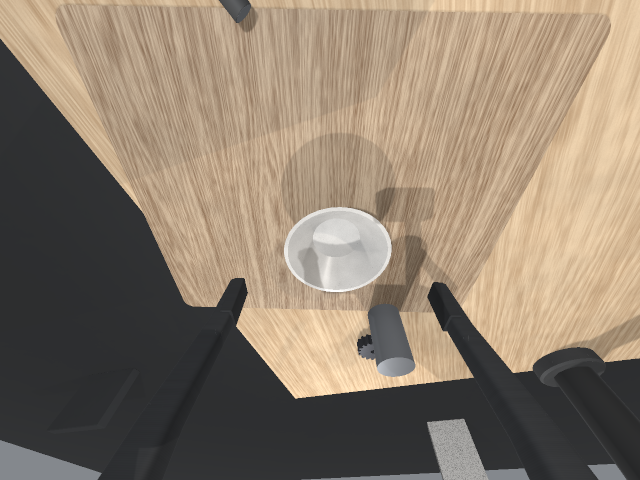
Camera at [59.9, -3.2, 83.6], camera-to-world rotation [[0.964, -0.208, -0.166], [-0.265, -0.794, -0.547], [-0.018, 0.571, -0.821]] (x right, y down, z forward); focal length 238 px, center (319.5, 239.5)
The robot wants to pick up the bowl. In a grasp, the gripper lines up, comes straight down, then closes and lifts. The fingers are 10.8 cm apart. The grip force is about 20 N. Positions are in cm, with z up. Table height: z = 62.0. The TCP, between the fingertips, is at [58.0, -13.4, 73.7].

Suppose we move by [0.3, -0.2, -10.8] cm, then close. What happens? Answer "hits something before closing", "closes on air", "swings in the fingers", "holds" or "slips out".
slips out

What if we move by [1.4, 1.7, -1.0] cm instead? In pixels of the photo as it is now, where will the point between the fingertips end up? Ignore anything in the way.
[354, 250]

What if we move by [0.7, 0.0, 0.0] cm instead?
[349, 285]

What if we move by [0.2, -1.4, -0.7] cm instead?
[345, 293]

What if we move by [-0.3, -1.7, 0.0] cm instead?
[339, 306]
